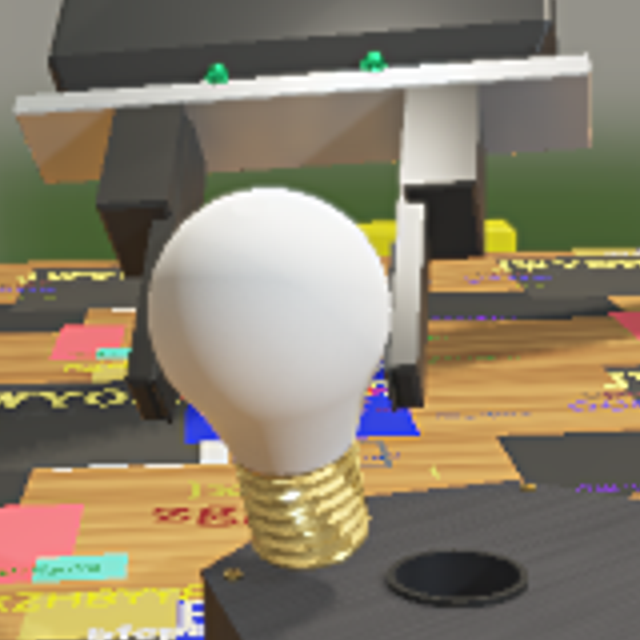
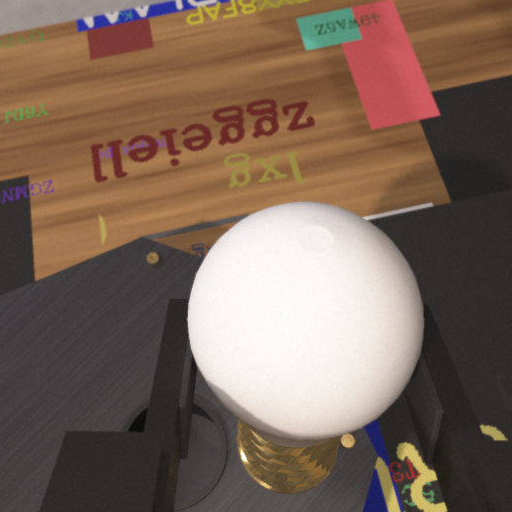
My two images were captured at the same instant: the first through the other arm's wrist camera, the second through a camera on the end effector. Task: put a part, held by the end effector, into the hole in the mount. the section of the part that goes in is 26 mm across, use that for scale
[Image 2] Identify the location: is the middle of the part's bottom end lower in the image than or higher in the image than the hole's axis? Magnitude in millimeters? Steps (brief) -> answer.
Leading end at (286, 446), hole at (171, 449)
Gap along the axis ≈ 8.0 mm
Pushed straight in, it lands at (286, 449)
Its miss has a component of 0.9 px down in the image
Scale that way ≈ 3.91 px/mm
Offset = 0.9 / 3.91 = 0.2 mm
Answer: lower, 0.2 mm
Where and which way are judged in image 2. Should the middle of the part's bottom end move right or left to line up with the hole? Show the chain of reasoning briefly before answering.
Leading end at (286, 446), hole at (171, 449)
Gap along the axis ≈ 8.0 mm
Pushed straight in, it lands at (286, 449)
Its miss has a component of 114.8 px right
Scale that way ≈ 3.67 px/mm
Offset = 114.8 / 3.67 = 31.3 mm
Answer: left
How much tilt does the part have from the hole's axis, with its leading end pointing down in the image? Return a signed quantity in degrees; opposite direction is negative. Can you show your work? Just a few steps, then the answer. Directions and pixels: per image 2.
Leading end at (286, 446)
50 mm back along its center line: (301, 332)
If it were straight, that would be at (285, 416)
The difference has a component of 87.5 px up in the image
At about 5.14 px/mm, that's 87.5 / 5.14 = 17.0 mm
Its back end leans asin(17.0 / 50) = 20° that way, so its leading end points down in the image
Answer: 20
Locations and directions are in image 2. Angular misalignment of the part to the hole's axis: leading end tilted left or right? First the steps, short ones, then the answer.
Leading end at (286, 446)
50 mm back along its center line: (301, 332)
If it were straight, that would be at (285, 416)
The difference has a component of 19.4 px right
At about 5.1 px/mm, that's 19.4 / 5.1 = 3.8 mm
Its back end leans asin(3.8 / 50) = 4° that way, so its leading end points left
Answer: left
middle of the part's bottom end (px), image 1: (311, 534)
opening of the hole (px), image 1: (457, 573)
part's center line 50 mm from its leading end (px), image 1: (274, 335)
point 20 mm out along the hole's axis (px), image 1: (458, 484)
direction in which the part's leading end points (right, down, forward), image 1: [0.11, 0.77, 0.63]
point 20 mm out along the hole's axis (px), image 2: (158, 440)
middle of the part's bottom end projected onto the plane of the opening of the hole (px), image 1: (311, 569)
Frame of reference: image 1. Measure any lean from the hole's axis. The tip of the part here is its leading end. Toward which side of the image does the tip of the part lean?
Right
